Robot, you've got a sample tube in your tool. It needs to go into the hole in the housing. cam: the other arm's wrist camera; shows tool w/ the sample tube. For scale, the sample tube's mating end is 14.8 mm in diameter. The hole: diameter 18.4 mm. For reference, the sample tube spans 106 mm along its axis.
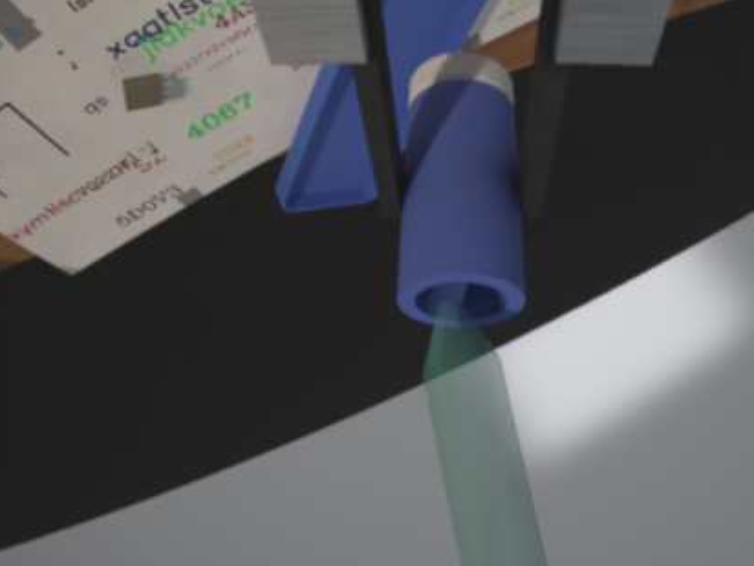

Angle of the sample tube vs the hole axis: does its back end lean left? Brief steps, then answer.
Tip at [448, 303]
30 mm back along its center line: [479, 453]
If it were straight, that would be at [447, 454]
The difference has a component of 32.3 px right
At about 5.6 px/mm, that's 32.3 / 5.6 = 5.8 mm
Its back end leans asin(5.8 / 30) = 11° that way, so its tip points left
Final answer: no
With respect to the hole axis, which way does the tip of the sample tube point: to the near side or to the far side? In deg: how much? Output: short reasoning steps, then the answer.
If it were straight, the sample tube would be seen about 65° from end-on
It's seen about 70° from end-on
Its back end leans 70 - 65 = 5° to the far side, so its tip points to the near side
Final answer: near side, 5°
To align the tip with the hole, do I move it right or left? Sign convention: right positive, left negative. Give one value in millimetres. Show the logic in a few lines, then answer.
Tip at [448, 303], hole at [461, 302]
Gap along the axis ≈ 0.5 mm
Pushed straight in, it lands at [449, 300]
Its miss has a component of 12.2 px left
Scale that way ≈ 5.11 px/mm
Offset = 12.2 / 5.11 = 2.4 mm
Final answer: 2.4
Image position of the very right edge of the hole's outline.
[507, 302]
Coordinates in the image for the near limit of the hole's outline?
[461, 282]
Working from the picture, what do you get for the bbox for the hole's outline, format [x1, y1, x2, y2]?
[414, 282, 507, 320]
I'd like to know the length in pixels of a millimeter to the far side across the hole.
2.1
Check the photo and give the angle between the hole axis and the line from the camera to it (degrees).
65°
